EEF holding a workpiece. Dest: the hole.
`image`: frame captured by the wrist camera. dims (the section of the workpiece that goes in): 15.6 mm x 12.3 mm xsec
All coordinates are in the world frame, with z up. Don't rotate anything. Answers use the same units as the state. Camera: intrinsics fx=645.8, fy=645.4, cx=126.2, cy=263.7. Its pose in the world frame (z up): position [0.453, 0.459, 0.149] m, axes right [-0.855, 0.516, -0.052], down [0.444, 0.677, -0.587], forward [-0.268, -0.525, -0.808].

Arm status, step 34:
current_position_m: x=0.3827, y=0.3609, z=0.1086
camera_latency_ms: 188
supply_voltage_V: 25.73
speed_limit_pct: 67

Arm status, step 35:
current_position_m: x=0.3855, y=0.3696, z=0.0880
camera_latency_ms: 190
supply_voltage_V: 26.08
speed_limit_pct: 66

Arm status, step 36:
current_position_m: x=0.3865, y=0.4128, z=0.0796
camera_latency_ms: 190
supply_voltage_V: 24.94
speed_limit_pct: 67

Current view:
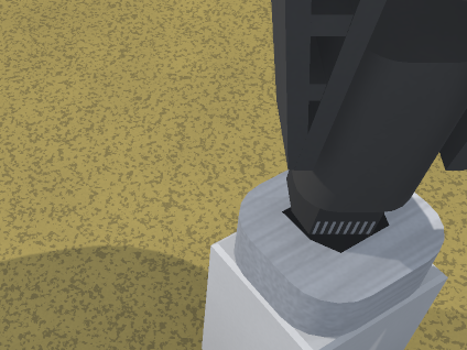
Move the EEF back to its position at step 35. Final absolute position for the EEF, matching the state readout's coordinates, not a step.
x=0.3855, y=0.3696, z=0.0880
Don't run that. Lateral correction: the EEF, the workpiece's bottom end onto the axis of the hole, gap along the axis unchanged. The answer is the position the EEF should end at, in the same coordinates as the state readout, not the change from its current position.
x=0.3846, y=0.4133, z=0.0796
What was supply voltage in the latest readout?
24.94 V
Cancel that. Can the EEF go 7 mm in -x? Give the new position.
x=0.3795, y=0.4128, z=0.0796
